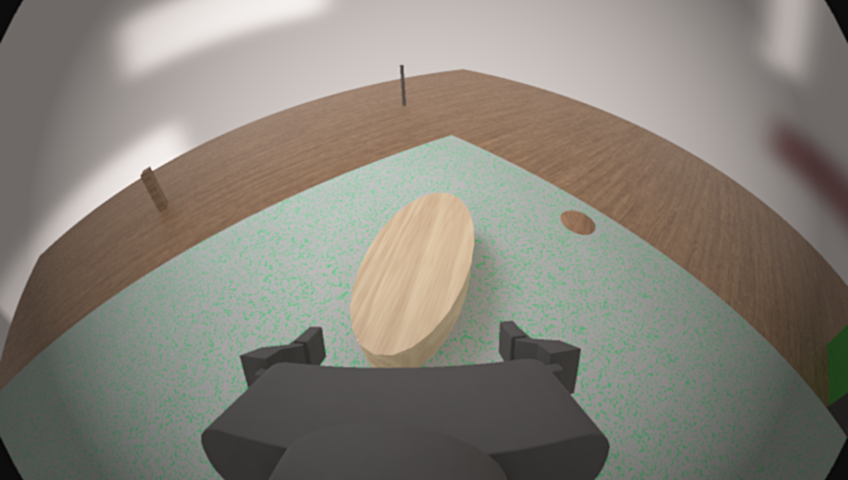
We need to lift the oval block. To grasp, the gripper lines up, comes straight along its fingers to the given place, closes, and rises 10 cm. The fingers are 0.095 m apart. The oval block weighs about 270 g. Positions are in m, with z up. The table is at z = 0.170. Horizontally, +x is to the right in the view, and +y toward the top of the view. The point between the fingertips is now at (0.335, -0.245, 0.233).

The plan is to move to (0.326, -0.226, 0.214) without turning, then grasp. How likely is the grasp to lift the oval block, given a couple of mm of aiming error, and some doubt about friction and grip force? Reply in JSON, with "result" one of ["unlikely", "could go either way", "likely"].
{"result": "unlikely"}

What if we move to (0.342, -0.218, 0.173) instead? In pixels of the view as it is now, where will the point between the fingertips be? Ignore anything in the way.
(426, 346)

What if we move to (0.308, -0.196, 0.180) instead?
(381, 317)

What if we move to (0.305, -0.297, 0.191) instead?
(362, 446)

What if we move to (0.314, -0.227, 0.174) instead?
(388, 357)
